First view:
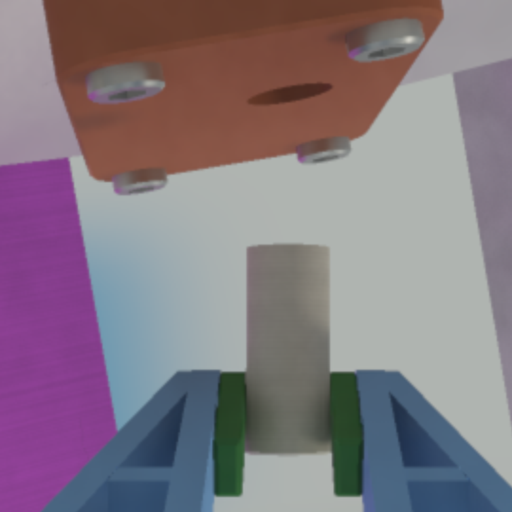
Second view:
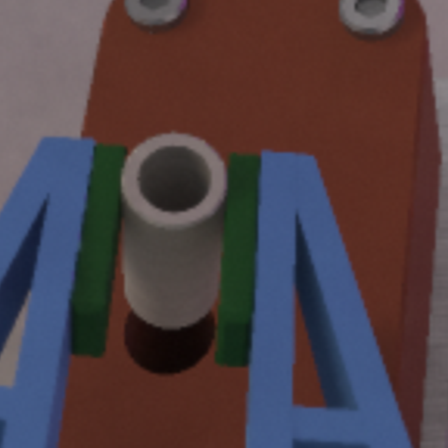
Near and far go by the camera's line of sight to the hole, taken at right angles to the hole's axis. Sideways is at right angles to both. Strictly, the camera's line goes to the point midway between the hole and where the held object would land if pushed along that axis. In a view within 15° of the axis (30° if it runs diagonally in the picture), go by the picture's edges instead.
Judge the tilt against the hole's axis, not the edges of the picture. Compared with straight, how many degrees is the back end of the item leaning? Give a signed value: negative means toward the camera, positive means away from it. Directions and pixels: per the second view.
-5°
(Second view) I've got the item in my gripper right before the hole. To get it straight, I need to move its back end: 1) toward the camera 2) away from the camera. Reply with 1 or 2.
2
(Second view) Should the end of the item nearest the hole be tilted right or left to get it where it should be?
right
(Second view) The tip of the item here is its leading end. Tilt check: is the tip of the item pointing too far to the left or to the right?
left
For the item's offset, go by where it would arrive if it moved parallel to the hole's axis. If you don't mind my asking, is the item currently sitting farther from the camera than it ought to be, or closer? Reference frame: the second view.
closer
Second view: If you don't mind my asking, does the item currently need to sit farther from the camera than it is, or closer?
farther
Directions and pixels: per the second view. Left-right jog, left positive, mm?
1.7 mm
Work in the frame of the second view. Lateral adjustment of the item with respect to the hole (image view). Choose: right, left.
Left
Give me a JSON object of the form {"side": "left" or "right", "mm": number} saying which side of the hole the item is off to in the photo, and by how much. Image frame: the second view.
{"side": "right", "mm": 1.7}
